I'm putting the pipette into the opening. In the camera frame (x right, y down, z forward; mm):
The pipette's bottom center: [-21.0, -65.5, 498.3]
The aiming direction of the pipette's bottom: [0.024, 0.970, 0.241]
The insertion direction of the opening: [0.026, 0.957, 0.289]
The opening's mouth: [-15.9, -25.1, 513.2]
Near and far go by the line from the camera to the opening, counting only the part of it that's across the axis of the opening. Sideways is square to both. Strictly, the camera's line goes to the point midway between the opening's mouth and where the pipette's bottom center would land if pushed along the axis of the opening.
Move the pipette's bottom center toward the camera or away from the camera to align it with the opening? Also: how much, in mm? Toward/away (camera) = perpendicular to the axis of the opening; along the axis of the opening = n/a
away, 2.5 mm
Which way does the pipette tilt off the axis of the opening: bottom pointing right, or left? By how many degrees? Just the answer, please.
0 degrees
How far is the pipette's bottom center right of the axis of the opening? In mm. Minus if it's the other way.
-4.0
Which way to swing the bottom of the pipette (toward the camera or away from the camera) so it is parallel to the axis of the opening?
away
